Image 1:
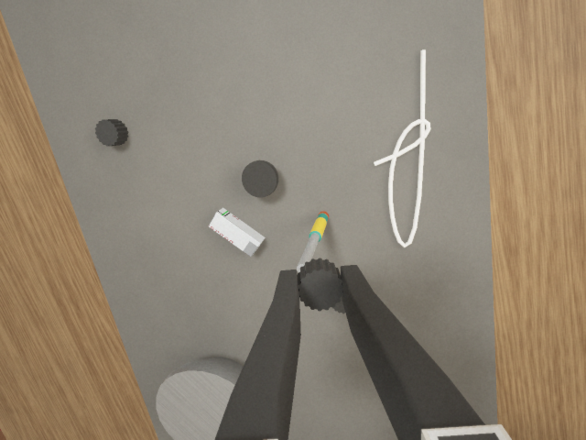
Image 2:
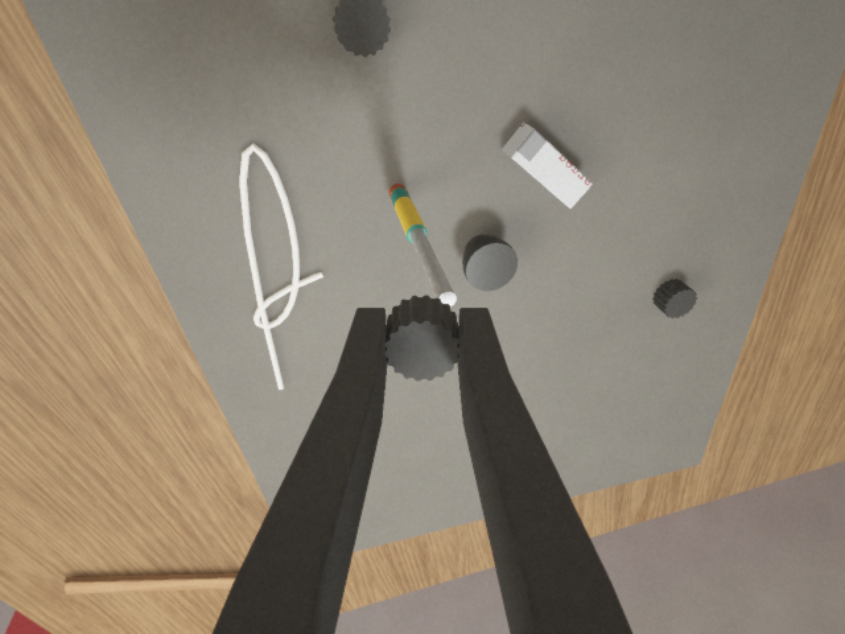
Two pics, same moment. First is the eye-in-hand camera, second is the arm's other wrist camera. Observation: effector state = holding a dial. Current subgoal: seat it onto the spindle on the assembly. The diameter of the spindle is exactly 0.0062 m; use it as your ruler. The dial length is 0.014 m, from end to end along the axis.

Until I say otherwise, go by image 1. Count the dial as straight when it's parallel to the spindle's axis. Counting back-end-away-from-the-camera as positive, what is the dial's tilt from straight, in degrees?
-4 degrees

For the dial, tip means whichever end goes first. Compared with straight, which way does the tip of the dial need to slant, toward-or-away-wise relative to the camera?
Toward the camera

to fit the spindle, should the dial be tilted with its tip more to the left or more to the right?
right

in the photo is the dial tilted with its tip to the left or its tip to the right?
left

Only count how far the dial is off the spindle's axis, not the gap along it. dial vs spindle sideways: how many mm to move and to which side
9.9 mm, left

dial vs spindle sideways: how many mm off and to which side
9.9 mm, right

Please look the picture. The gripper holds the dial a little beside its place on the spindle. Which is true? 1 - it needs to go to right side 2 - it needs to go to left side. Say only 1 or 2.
2

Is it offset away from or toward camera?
Toward
